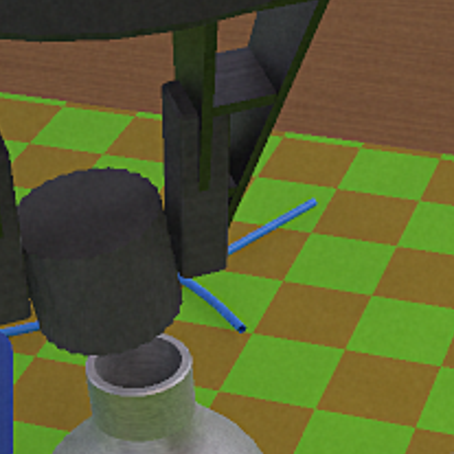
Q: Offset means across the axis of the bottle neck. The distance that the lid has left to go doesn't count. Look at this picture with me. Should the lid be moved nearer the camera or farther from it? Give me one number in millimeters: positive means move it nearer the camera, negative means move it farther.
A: -2.2 mm
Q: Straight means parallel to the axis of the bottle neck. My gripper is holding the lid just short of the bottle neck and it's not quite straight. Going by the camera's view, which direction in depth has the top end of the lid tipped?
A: Toward the camera
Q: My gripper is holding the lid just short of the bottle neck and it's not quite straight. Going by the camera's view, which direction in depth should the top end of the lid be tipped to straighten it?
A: Away from the camera
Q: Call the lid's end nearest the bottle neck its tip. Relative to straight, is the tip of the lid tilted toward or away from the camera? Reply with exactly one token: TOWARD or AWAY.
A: AWAY
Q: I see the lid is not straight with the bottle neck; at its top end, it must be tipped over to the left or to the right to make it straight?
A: It must be tipped to the right.
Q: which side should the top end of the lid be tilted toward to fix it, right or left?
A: right
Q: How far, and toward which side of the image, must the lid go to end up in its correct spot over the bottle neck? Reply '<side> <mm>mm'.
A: right 3.0mm
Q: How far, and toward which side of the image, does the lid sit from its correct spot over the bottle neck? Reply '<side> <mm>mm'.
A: left 3.0mm
